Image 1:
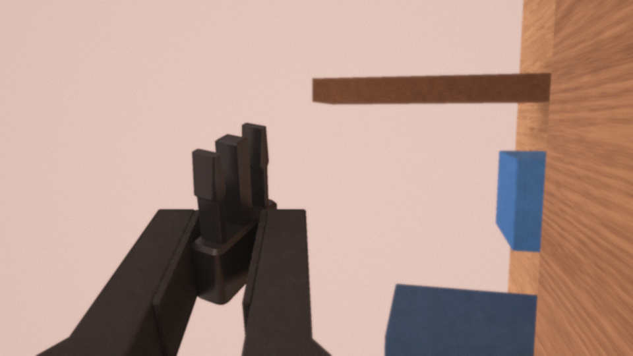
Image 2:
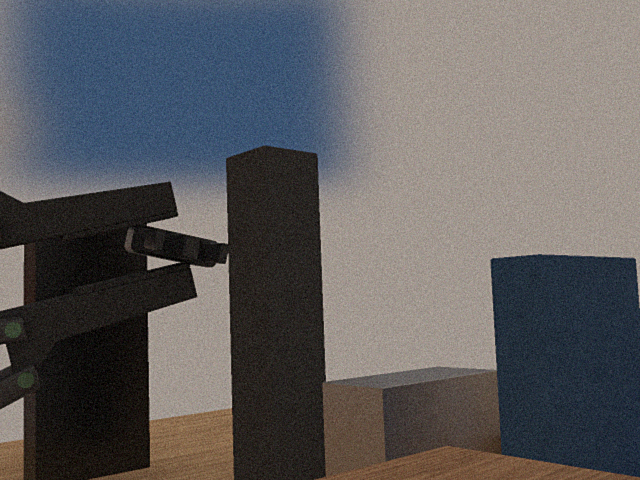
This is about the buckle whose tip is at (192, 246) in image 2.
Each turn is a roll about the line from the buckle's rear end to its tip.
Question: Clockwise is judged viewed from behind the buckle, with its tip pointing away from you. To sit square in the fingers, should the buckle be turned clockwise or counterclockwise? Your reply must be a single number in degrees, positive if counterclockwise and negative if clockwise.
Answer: -25
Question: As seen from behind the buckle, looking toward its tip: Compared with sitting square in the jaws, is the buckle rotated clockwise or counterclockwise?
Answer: Counterclockwise
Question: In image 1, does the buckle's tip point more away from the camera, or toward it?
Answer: Toward
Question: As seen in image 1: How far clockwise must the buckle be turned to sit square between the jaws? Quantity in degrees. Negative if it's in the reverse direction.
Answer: -25
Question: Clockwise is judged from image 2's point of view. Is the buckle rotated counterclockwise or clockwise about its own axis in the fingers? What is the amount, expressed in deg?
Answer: 25° clockwise
